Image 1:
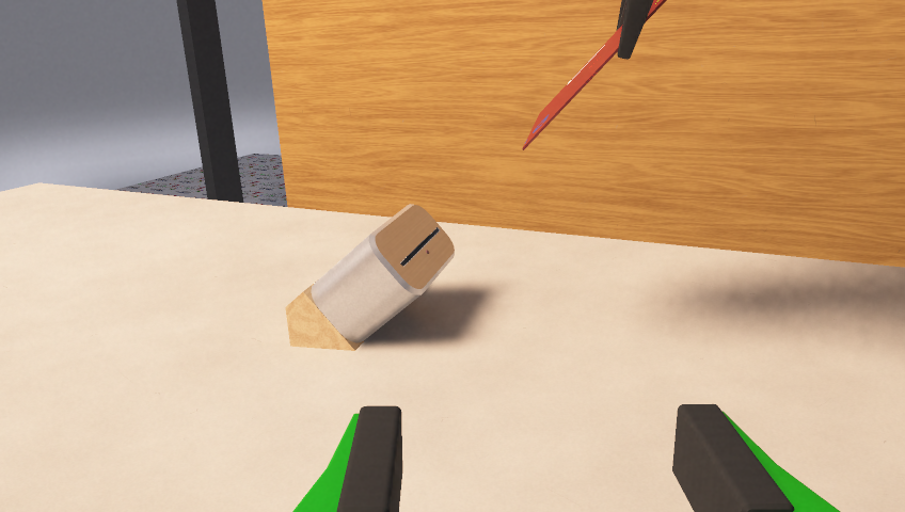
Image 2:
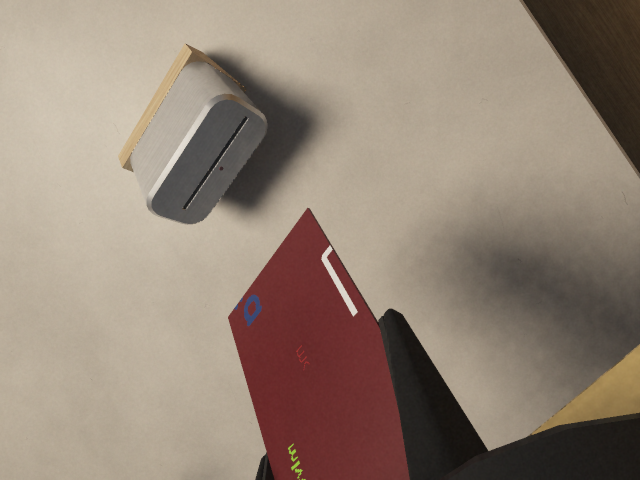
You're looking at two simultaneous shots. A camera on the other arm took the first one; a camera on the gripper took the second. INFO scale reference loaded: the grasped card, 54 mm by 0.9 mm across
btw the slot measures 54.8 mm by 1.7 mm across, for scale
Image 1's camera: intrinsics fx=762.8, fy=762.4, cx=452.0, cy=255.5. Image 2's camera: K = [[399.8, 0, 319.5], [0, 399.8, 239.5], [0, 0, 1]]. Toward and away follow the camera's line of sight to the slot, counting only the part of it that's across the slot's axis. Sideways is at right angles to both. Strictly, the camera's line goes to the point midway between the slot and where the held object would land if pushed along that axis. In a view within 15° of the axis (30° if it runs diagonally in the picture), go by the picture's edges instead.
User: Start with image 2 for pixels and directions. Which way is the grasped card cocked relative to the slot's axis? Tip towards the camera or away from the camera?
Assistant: away

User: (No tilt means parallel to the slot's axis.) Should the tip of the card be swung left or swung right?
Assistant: It should be swung left.

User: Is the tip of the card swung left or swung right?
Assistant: It's swung right.

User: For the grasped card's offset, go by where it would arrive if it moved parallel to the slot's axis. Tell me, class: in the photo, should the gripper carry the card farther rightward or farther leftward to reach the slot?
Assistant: It should carry it farther rightward.

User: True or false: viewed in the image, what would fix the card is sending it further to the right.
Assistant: True

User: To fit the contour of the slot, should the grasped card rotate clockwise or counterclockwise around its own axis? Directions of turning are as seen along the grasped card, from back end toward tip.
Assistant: clockwise

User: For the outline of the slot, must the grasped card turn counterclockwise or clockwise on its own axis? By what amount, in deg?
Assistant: 6° clockwise

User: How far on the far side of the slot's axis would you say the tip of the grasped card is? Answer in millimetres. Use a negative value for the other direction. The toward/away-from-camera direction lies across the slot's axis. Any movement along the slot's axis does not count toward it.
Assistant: -6.3
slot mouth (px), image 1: (421, 245)
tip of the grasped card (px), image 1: (532, 130)
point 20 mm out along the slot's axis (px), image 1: (452, 219)
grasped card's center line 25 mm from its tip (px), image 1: (573, 86)
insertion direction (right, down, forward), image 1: [-0.71, 0.58, 0.40]
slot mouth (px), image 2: (214, 165)
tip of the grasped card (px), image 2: (265, 266)
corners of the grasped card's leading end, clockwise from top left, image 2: (305, 210), (307, 211), (231, 314), (229, 314)
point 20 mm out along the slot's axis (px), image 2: (228, 188)
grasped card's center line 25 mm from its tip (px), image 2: (288, 322)
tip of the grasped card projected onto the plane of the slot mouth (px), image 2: (201, 158)
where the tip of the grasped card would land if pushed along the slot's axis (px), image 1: (411, 233)
